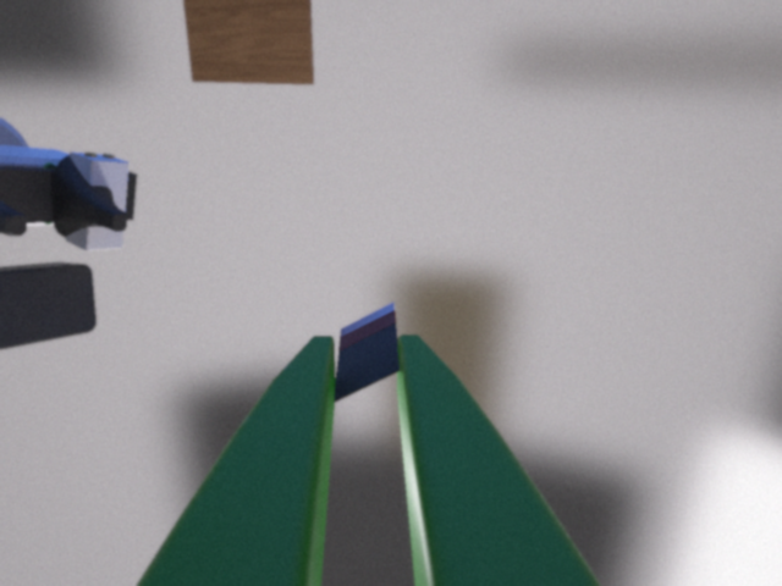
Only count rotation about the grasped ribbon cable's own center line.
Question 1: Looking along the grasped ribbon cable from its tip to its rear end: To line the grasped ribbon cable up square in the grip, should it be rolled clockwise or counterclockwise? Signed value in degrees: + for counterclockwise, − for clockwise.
29
